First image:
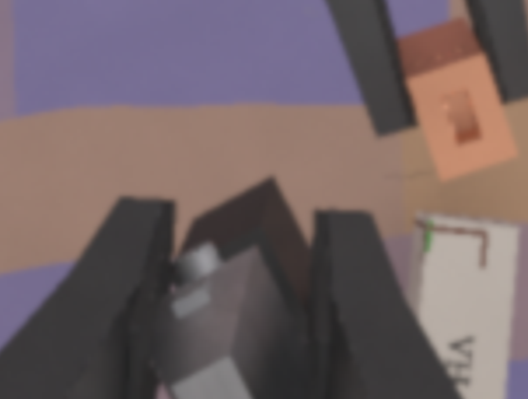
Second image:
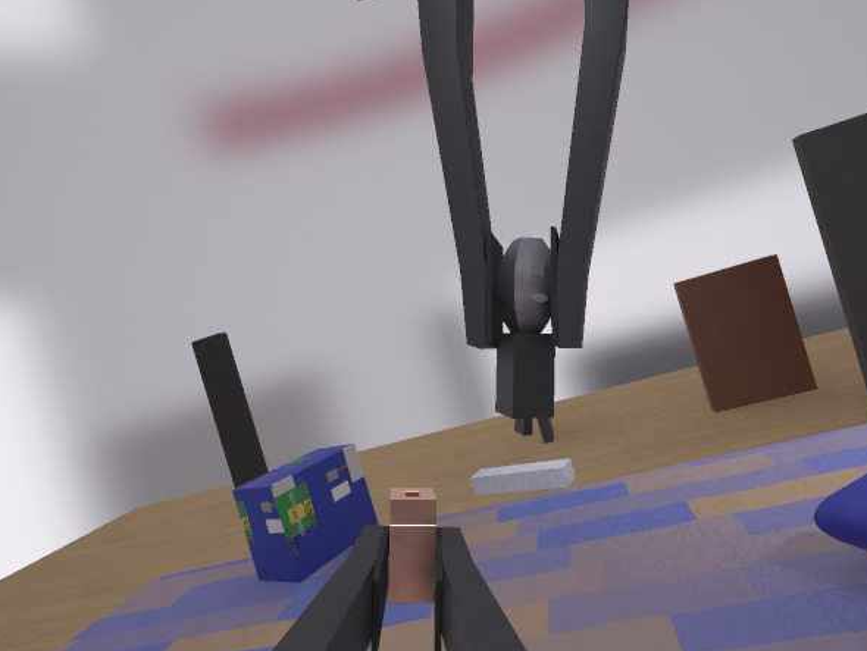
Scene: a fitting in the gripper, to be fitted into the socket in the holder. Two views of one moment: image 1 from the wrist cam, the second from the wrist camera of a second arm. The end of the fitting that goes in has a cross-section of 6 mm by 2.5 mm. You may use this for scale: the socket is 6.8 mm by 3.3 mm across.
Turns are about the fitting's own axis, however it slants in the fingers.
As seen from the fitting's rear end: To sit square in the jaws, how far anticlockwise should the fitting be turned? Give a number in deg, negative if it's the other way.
-32
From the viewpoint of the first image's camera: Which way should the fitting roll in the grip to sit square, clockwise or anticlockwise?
clockwise
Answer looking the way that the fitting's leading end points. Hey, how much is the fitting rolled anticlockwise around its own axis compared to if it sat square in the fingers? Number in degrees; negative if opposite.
32
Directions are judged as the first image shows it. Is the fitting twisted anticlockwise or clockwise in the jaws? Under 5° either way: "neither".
anticlockwise
